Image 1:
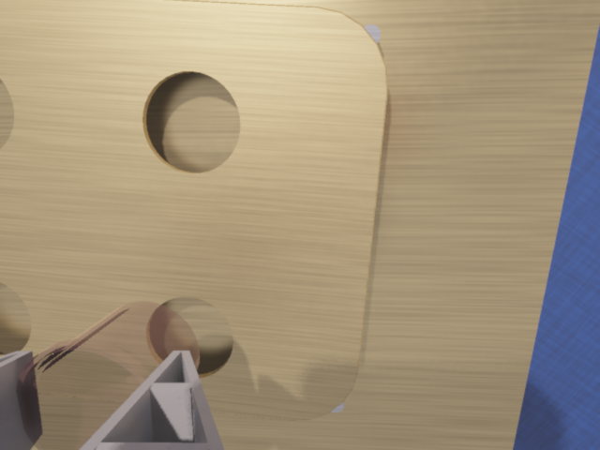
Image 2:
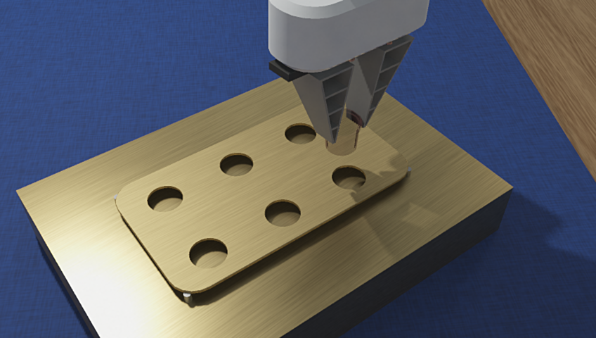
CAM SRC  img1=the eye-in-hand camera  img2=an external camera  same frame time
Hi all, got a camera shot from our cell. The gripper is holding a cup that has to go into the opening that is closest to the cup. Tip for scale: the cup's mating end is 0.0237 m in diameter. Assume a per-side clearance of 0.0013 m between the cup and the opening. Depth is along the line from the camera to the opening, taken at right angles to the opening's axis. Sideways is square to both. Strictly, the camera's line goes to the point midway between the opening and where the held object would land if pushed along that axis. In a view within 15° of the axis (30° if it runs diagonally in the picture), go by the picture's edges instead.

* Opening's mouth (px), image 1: (189, 338)
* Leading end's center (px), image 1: (150, 348)
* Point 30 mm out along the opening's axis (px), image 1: (146, 401)
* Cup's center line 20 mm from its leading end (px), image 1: (98, 406)
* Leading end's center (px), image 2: (341, 144)
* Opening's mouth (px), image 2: (348, 177)
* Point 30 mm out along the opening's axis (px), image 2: (351, 147)
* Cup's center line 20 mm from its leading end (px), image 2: (342, 124)
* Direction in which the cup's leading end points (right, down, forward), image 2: [0.01, 0.66, 0.75]
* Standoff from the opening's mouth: 26 mm
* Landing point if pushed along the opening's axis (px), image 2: (339, 169)
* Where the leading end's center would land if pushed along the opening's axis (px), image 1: (187, 303)

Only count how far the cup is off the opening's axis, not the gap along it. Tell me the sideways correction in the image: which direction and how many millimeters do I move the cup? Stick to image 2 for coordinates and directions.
Right, 8 mm

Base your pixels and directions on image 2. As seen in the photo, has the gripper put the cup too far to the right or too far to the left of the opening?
It has put it too far to the left.

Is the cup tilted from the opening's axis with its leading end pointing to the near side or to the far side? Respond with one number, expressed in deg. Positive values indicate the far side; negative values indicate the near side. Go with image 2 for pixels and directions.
+4

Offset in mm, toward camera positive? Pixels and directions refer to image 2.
-8 mm

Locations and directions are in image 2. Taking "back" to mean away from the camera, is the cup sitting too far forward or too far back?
too far back
